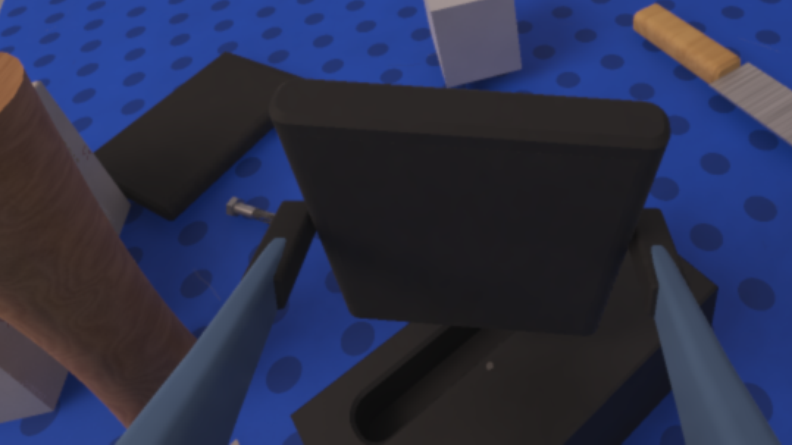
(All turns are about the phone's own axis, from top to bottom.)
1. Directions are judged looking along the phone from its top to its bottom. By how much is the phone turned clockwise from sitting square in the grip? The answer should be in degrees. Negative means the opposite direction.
3

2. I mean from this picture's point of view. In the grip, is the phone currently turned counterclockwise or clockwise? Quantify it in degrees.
3° clockwise

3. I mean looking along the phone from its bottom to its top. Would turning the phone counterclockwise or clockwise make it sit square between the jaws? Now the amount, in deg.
3° clockwise

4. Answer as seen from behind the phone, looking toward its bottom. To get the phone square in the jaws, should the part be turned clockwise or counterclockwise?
Counterclockwise
